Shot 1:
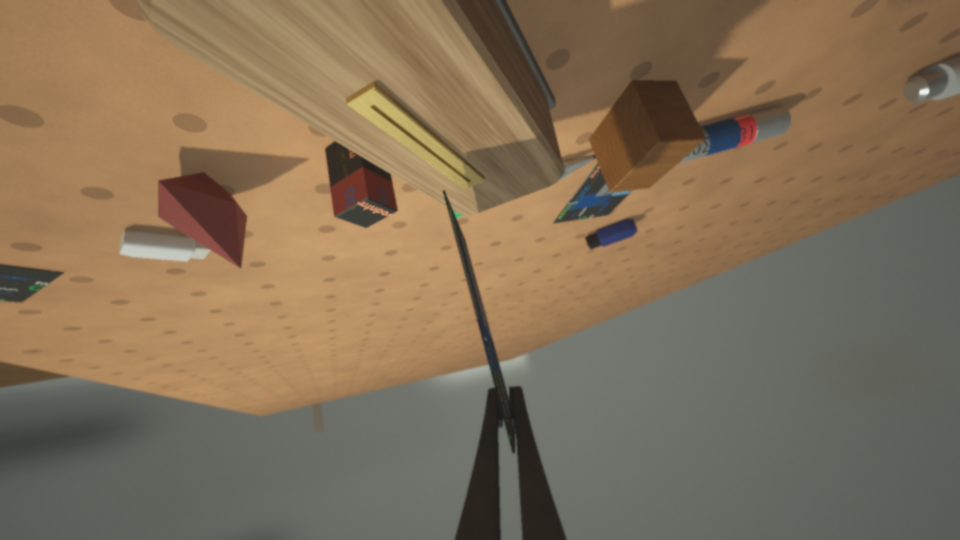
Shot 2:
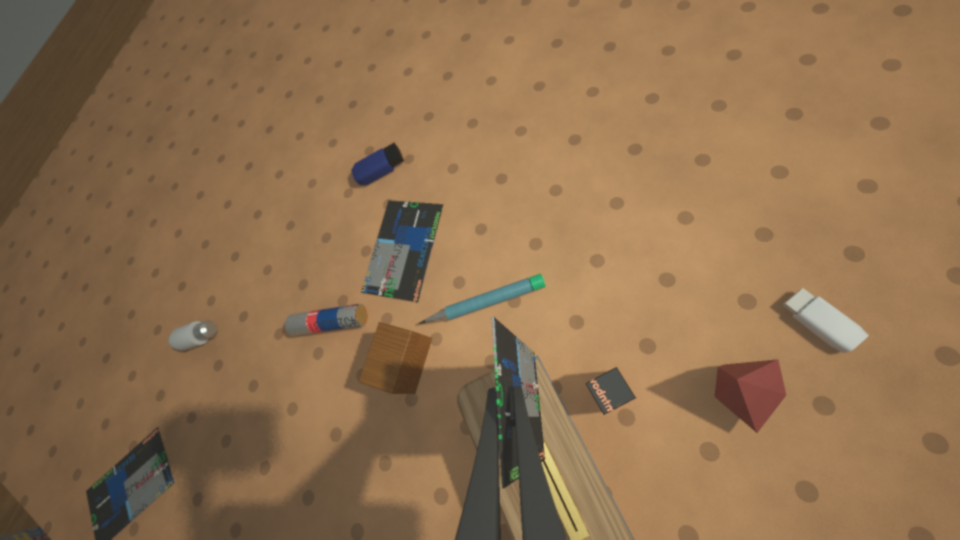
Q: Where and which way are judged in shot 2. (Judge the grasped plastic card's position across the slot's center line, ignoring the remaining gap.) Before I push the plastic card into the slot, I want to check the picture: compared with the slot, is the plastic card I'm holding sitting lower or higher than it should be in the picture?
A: higher
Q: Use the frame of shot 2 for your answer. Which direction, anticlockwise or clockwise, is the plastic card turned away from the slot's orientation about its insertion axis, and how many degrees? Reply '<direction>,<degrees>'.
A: clockwise,22
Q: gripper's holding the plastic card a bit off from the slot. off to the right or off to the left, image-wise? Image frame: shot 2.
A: to the left
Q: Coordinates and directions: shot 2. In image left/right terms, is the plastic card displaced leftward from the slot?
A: Yes
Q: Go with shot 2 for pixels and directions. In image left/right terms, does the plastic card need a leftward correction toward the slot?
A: No
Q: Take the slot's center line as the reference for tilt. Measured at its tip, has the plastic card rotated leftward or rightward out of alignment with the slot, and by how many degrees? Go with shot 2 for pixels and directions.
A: Rightward, 6°
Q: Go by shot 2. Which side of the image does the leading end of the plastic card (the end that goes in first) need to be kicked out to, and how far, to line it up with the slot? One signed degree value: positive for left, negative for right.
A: 6°
